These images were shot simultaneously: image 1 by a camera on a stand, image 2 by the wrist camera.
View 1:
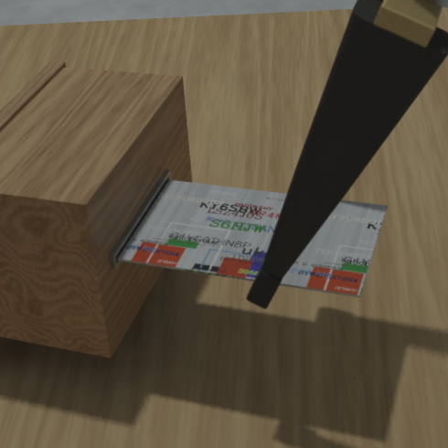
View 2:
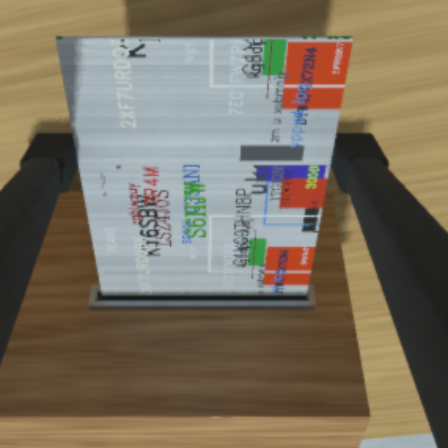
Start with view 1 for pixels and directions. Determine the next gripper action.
It's lined up and straight, so push it straight in.
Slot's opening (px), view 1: (144, 216)
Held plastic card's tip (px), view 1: (144, 217)
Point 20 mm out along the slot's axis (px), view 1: (194, 223)
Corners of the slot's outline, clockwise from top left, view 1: (169, 175), (169, 181), (117, 262), (116, 256)
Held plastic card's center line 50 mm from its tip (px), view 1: (273, 235)
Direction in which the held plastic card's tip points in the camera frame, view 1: [-0.93, -0.11, 0.36]
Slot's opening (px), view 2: (202, 295)
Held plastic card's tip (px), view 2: (204, 294)
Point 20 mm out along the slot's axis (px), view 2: (202, 251)
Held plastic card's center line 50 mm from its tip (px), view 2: (204, 168)
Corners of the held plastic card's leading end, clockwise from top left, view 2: (107, 293), (300, 293), (301, 296), (107, 296)
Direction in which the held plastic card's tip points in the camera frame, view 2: [0.00, 0.73, 0.68]
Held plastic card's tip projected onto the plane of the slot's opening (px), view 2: (204, 294)
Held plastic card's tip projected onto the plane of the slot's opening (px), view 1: (144, 217)
